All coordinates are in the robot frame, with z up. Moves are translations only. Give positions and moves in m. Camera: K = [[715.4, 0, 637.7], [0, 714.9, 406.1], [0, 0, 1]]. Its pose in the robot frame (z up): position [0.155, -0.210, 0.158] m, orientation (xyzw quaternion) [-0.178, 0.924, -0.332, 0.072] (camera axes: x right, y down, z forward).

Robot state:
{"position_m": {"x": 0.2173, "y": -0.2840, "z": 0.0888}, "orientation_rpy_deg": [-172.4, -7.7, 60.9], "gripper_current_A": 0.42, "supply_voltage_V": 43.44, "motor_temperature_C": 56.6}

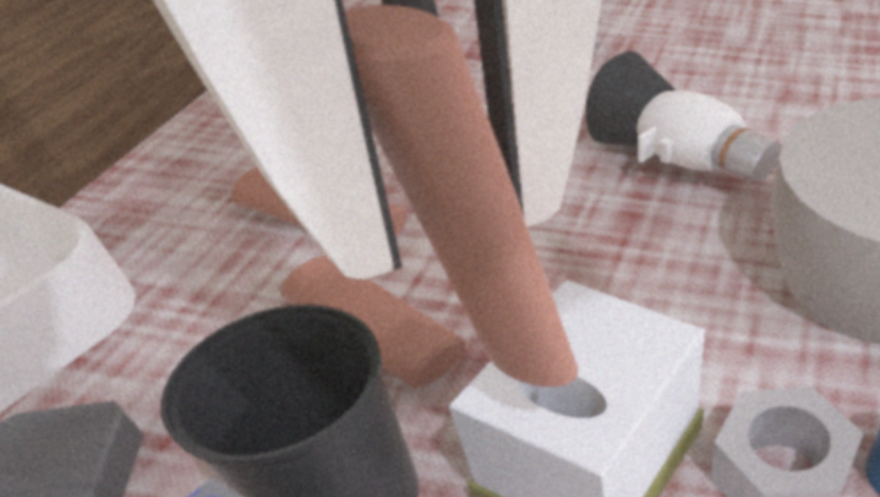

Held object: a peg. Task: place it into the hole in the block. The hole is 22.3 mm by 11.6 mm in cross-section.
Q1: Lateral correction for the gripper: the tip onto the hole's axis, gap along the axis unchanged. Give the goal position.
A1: {"x": 0.2165, "y": -0.2914, "z": 0.0888}
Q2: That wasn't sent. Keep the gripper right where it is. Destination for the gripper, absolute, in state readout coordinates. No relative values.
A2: {"x": 0.2173, "y": -0.2840, "z": 0.0888}
